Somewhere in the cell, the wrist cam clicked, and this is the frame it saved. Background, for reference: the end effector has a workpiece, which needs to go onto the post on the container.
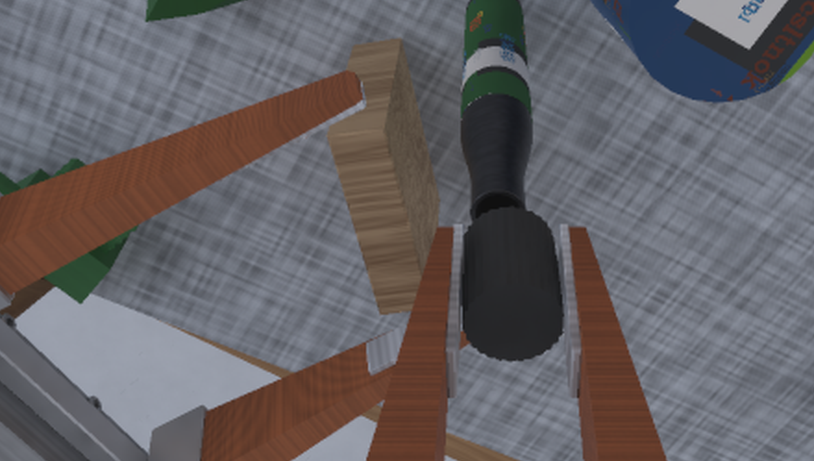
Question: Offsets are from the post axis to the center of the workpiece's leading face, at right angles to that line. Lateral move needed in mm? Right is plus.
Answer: -2.0 mm
